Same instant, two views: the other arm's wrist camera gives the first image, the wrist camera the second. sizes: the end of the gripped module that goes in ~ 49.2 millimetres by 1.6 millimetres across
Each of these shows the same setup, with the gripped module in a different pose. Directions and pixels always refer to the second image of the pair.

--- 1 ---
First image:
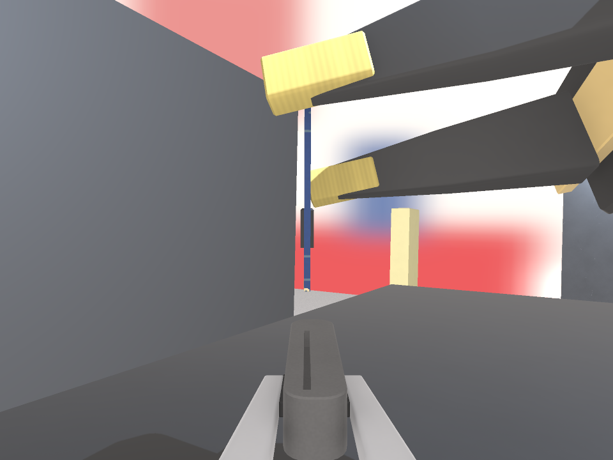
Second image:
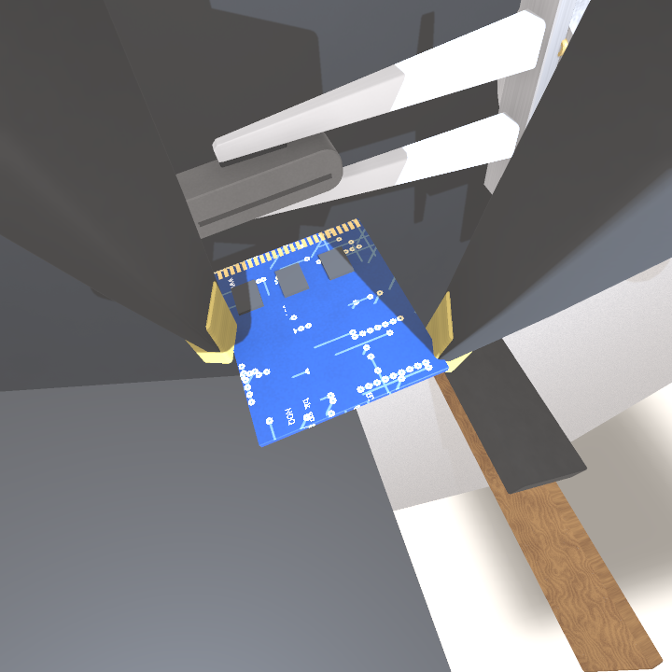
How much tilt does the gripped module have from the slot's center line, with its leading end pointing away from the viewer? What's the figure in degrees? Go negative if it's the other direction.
0

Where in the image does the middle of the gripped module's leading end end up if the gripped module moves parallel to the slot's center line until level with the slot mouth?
[266, 200]

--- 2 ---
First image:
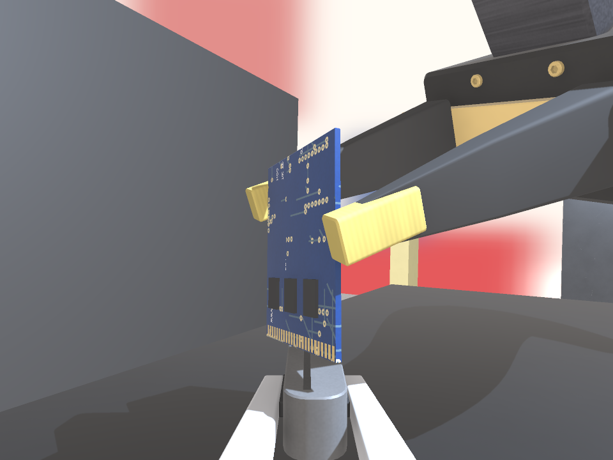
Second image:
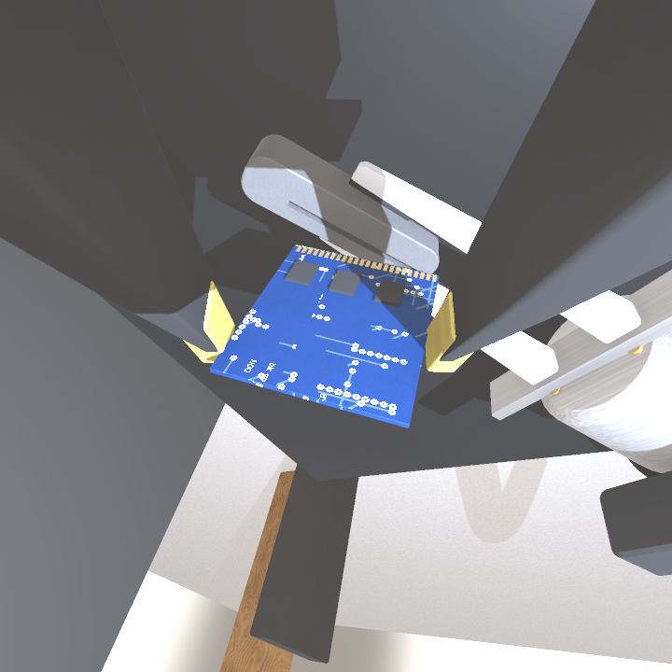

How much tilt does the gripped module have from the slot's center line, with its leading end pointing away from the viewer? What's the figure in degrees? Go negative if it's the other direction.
4

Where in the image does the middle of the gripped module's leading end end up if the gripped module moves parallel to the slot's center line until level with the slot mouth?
[366, 253]

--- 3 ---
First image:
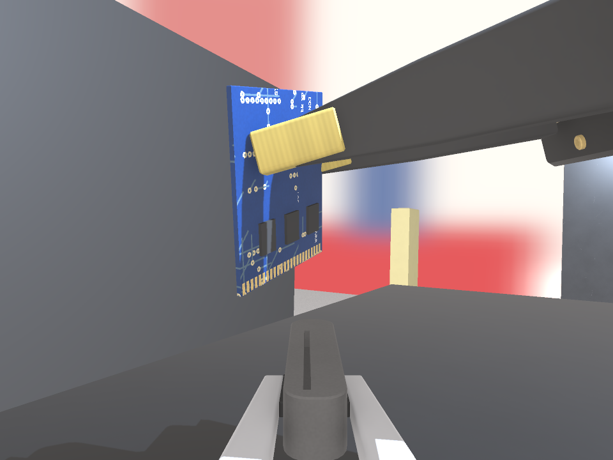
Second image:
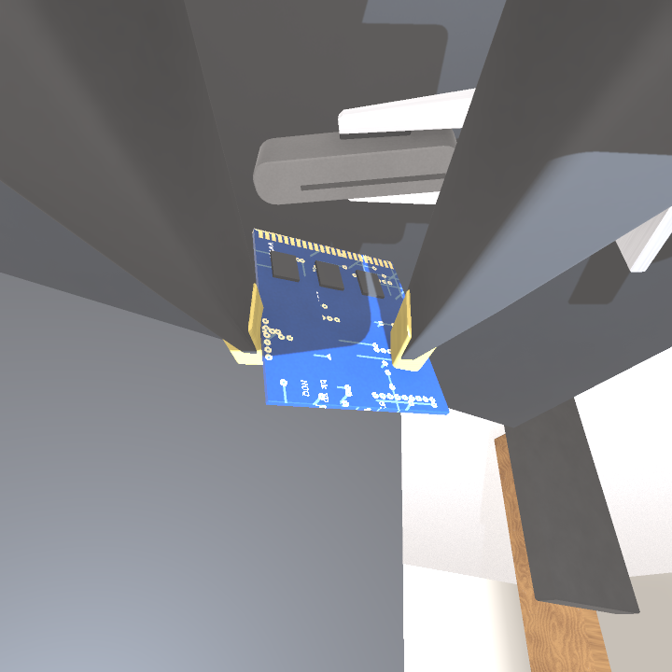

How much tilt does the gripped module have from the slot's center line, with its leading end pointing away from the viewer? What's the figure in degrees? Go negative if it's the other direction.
1

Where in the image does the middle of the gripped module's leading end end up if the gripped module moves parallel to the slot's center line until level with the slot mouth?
[329, 204]

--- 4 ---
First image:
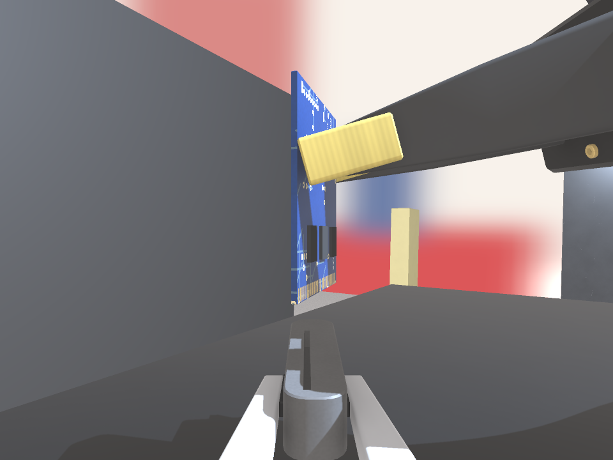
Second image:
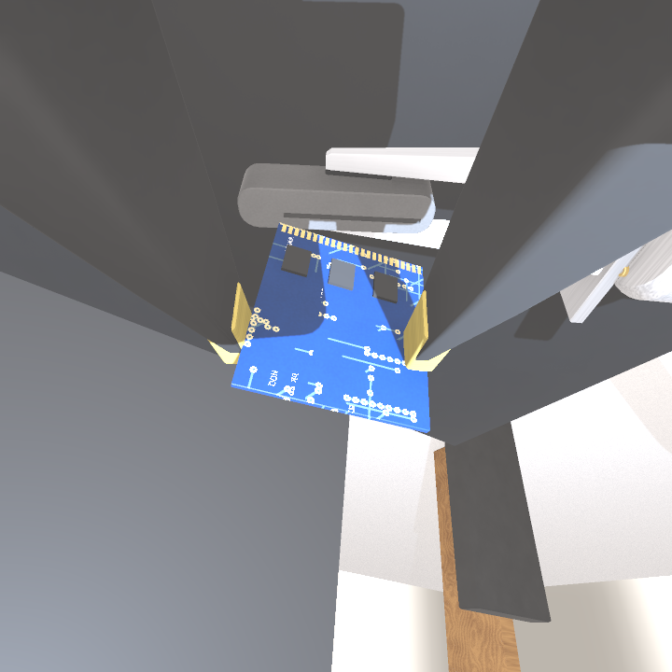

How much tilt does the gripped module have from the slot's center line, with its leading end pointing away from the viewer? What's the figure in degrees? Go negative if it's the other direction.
0

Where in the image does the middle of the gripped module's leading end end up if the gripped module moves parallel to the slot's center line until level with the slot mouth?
[352, 210]
